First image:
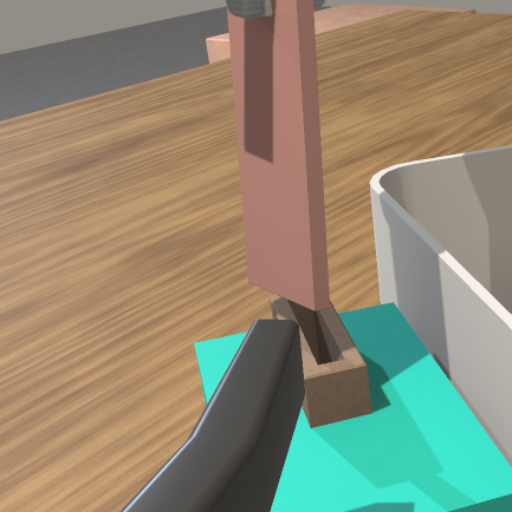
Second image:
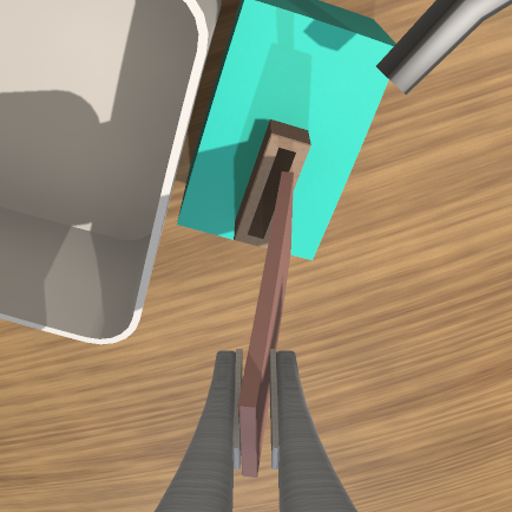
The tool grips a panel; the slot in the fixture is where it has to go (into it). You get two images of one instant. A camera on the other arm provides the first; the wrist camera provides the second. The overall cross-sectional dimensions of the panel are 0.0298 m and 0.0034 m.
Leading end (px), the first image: [286, 294]
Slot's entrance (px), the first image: [314, 327]
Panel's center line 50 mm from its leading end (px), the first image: [270, 46]
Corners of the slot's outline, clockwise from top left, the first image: [287, 299], [310, 294], [345, 359], [317, 365]
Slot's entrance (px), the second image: [270, 195]
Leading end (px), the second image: [286, 213]
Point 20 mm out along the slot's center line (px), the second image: [272, 229]
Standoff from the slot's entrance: 9 mm
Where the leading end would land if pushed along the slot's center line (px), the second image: [285, 199]
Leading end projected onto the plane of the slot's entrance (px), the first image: [292, 331]
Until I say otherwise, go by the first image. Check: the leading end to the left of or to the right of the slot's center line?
Left
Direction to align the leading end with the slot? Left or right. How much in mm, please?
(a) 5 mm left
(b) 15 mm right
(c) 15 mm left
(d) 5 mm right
d
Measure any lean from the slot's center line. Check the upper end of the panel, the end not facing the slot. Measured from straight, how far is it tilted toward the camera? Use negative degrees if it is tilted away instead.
-10.4°
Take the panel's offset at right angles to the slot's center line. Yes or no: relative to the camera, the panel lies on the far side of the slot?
No
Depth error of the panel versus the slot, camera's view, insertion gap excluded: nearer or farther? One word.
nearer
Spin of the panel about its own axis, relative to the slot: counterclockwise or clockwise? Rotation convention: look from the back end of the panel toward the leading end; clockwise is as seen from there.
Counterclockwise
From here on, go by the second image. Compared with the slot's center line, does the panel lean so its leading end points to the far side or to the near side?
Near side
